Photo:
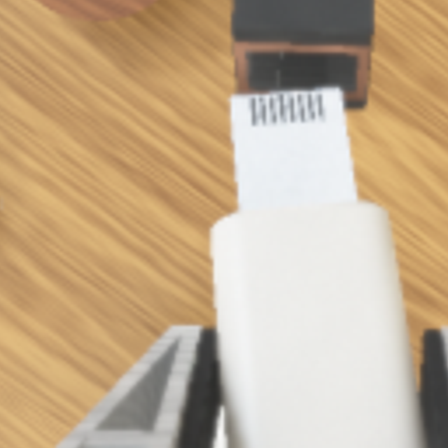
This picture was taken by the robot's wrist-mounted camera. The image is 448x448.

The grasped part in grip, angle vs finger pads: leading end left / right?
Left
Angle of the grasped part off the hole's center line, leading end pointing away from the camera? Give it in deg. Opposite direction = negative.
-2
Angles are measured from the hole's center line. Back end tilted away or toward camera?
away
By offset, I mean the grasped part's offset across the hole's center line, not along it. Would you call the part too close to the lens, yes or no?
No
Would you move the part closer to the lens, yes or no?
Yes
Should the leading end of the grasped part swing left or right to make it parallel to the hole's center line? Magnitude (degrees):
8 degrees right
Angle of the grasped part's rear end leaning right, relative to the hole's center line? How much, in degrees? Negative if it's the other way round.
8
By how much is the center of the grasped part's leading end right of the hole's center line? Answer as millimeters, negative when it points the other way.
-1.6
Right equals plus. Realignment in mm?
1.6 mm
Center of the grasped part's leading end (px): [285, 108]
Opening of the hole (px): [302, 72]
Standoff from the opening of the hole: 3.5 mm
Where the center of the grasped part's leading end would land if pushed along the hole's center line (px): [286, 82]
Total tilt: 9 degrees
